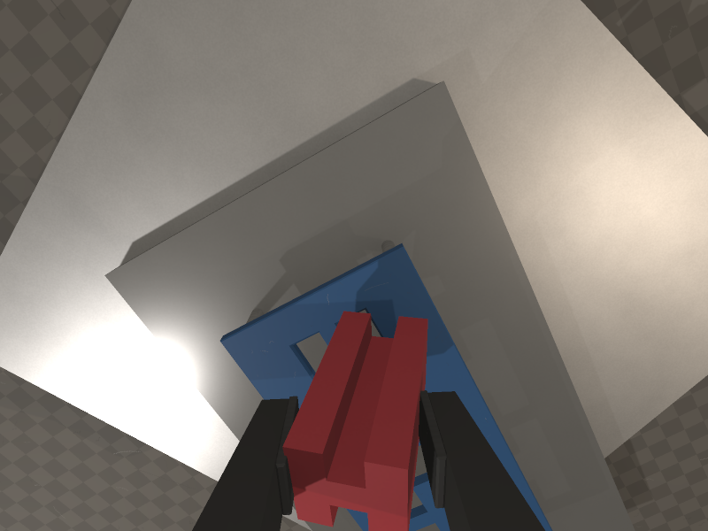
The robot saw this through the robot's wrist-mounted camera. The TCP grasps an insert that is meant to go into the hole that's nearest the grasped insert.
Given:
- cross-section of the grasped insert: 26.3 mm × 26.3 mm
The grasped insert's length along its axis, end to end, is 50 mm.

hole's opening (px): (348, 360)
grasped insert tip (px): (385, 348)
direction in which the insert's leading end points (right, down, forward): [0.23, -0.47, 0.85]
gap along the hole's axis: 5.9 mm
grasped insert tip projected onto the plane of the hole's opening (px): (384, 339)
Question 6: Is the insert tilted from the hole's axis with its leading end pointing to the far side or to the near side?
near side
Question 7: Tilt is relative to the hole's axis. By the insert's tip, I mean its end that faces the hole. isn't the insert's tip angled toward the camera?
yes
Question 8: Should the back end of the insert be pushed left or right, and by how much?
Right, 15°
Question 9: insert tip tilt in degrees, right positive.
15
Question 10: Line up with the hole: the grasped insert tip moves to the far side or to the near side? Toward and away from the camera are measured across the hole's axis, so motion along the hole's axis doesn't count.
far side
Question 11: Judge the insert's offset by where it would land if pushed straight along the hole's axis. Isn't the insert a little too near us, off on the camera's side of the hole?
Yes
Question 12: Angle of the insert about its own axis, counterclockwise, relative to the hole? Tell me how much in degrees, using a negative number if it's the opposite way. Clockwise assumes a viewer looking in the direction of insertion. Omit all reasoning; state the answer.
-26
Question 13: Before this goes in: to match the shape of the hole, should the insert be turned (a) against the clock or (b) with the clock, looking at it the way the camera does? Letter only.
a
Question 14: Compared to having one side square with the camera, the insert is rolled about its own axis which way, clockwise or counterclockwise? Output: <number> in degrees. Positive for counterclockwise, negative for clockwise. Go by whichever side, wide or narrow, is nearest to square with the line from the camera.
+12
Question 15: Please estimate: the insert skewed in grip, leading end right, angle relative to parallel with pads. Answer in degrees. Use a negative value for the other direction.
+15
